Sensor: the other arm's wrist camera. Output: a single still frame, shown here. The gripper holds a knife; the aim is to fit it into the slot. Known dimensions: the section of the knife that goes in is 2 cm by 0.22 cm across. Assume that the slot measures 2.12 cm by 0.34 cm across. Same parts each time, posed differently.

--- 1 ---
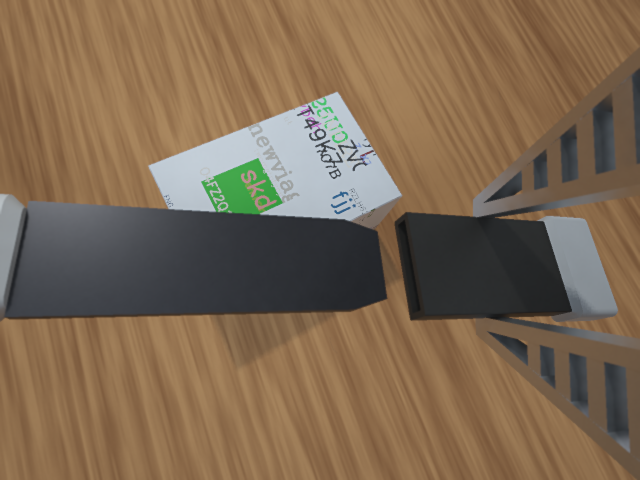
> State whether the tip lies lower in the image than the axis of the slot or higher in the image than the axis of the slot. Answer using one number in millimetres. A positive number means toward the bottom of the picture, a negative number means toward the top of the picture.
0

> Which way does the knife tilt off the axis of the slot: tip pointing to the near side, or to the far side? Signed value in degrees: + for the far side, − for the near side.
0.0

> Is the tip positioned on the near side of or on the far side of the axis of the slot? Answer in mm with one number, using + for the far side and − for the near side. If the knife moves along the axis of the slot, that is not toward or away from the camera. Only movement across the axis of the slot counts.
0

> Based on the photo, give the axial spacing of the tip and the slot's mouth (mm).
7

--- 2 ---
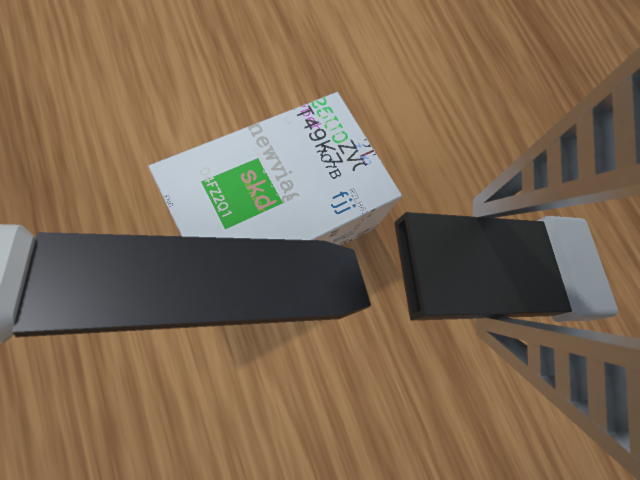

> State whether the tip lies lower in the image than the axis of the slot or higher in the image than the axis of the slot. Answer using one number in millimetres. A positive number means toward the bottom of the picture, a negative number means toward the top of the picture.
+3

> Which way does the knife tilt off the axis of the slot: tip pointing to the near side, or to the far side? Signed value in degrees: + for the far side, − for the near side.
+4.0

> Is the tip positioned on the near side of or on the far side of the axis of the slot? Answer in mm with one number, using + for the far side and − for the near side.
+9

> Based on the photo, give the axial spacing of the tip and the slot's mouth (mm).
7

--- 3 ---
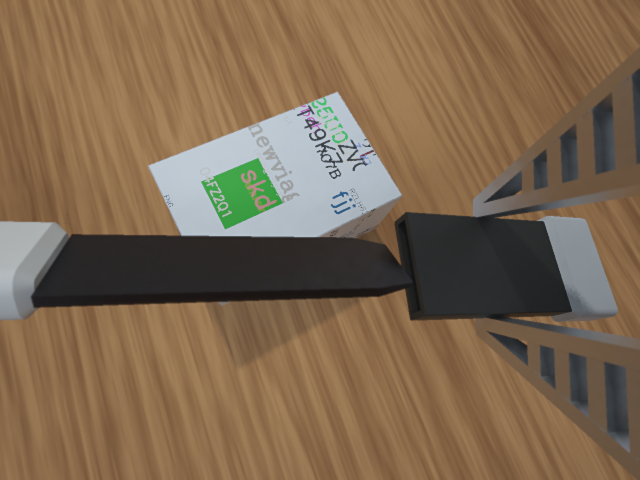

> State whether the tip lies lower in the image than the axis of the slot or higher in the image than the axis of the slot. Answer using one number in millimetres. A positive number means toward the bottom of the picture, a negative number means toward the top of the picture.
0

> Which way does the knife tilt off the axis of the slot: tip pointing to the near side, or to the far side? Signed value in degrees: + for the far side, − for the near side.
-3.1

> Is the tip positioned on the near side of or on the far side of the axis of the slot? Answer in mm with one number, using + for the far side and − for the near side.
0

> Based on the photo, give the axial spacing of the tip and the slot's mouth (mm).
3

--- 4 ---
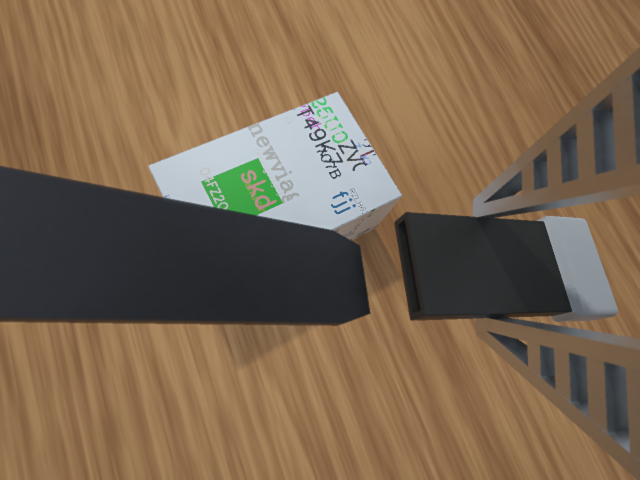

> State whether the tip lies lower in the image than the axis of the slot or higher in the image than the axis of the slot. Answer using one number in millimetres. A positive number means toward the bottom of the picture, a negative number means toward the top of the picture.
+3

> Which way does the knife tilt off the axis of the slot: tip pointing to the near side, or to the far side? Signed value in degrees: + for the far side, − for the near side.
+17.6

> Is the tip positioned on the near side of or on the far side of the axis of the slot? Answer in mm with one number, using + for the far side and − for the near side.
+1

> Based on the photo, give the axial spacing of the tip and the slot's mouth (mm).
11

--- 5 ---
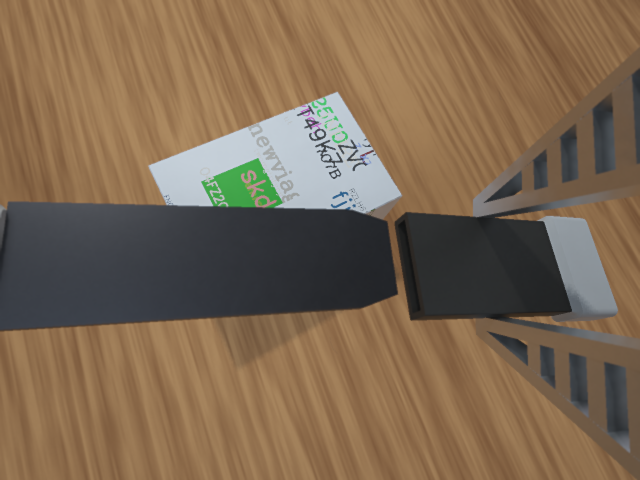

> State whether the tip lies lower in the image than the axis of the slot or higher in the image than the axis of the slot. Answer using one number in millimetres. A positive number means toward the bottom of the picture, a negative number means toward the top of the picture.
-2

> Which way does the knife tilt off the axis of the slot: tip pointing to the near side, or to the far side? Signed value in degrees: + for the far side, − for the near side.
-0.7

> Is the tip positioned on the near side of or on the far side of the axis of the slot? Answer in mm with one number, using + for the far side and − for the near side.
-6

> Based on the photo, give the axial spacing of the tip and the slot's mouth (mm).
7

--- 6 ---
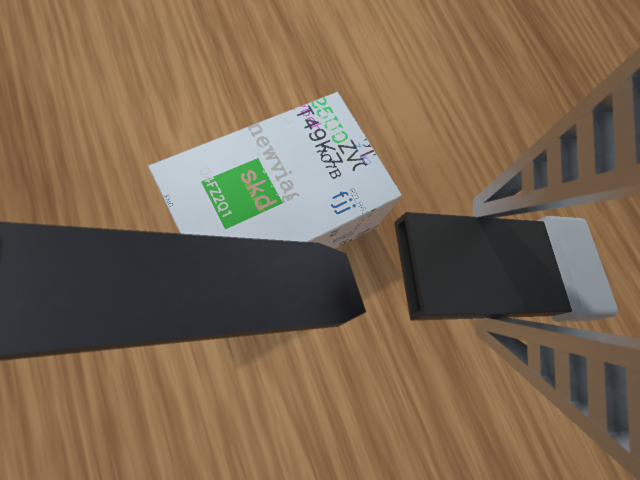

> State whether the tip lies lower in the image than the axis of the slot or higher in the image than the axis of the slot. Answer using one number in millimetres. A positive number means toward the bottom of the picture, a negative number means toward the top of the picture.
+4

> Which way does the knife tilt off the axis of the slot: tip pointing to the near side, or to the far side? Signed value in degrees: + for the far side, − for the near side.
+18.5

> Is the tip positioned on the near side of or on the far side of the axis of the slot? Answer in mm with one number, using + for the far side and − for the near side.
+9

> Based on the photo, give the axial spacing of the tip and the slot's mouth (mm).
9

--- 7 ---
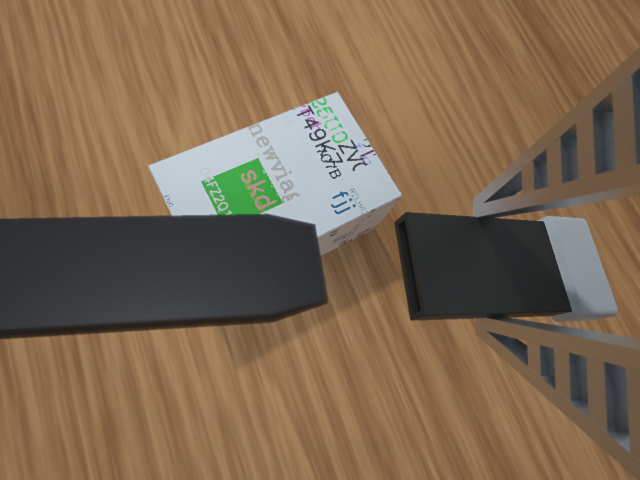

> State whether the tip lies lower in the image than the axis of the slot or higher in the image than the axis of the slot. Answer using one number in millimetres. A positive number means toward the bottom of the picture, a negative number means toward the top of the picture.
0

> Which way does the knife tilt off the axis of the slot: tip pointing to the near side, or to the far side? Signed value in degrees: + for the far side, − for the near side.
-9.6

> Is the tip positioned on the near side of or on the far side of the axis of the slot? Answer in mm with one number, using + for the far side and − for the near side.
-18

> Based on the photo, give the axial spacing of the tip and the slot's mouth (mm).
27

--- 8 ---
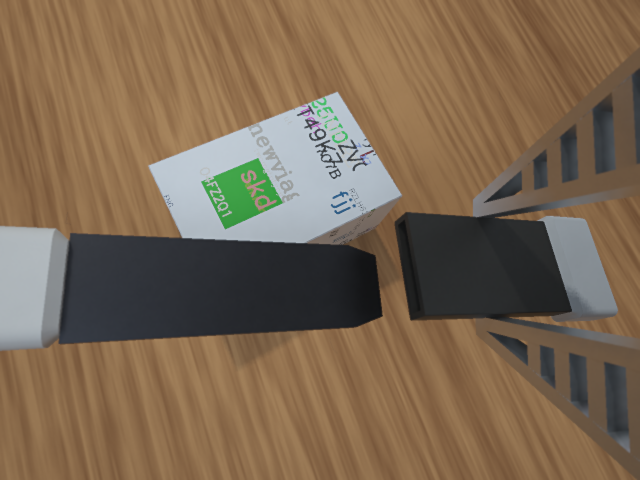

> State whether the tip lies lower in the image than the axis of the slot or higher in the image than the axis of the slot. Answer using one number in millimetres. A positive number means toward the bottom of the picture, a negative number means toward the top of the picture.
+5

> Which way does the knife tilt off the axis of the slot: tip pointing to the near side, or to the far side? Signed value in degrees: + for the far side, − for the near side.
+5.8

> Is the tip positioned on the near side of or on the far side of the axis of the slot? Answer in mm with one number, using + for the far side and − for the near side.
+12

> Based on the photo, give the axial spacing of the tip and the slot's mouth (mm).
2
